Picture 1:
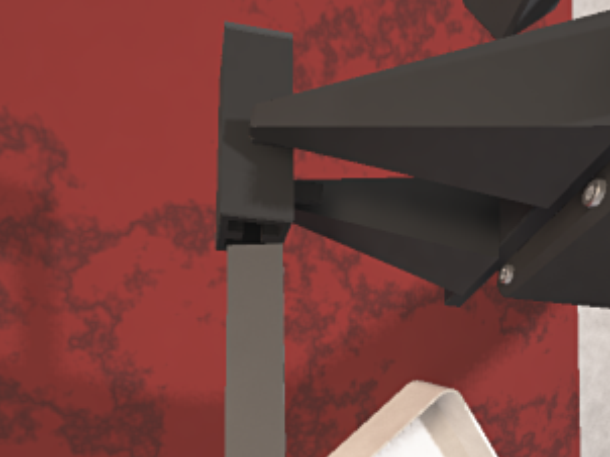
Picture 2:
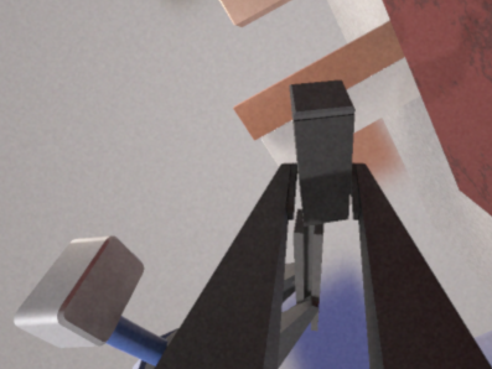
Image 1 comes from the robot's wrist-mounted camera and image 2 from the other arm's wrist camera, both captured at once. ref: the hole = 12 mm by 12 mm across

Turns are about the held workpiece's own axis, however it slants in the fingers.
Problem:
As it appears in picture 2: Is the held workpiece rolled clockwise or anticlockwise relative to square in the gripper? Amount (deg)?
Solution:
4.2 deg clockwise
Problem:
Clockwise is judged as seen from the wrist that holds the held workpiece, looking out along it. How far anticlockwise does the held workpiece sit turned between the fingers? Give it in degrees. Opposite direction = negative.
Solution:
4.2
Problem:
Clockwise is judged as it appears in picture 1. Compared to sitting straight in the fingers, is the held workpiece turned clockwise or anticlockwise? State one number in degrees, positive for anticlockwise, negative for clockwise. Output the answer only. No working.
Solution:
4.2
